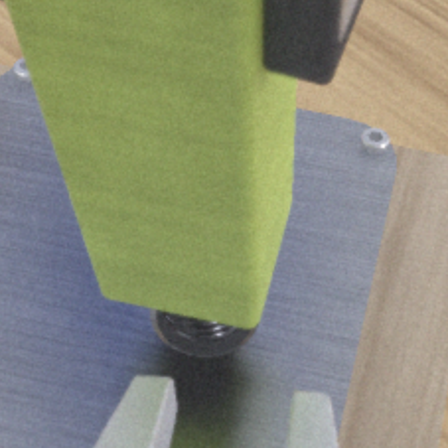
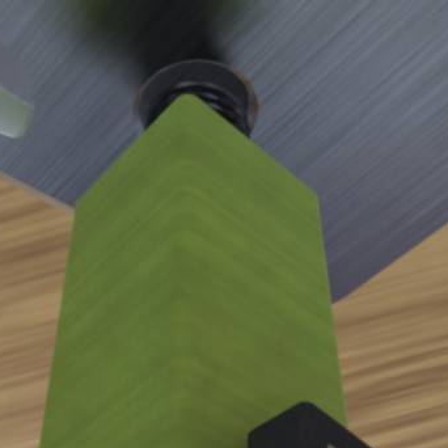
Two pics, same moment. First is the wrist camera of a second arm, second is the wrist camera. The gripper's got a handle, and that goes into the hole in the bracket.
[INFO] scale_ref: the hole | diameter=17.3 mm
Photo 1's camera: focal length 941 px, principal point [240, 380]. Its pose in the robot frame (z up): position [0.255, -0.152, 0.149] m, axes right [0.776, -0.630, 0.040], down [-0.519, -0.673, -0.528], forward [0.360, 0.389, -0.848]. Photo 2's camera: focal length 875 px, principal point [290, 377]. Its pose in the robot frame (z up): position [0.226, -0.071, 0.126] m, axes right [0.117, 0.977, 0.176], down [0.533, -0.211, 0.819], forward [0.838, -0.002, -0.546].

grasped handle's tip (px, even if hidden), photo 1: [205, 302]
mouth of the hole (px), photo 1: [205, 310]
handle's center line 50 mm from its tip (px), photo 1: [182, 118]
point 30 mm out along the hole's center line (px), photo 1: [207, 190]
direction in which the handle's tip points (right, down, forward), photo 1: [0.02, 0.38, 0.93]
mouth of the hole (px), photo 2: [196, 114]
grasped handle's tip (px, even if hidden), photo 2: [197, 124]
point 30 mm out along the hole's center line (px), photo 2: [222, 259]
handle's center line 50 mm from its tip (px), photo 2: [195, 363]
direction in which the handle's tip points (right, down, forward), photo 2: [-0.07, -0.74, 0.67]
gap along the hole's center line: 0.23 cm
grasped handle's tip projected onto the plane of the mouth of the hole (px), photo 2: [196, 114]
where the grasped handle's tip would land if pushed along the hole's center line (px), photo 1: [205, 310]

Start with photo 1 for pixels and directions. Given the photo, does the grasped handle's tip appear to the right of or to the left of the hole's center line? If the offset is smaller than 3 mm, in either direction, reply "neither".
neither

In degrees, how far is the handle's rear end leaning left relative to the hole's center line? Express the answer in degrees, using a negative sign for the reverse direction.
4

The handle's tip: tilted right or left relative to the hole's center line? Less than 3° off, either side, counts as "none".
right

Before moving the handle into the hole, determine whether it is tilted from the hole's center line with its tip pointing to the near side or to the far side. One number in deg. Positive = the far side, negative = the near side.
10
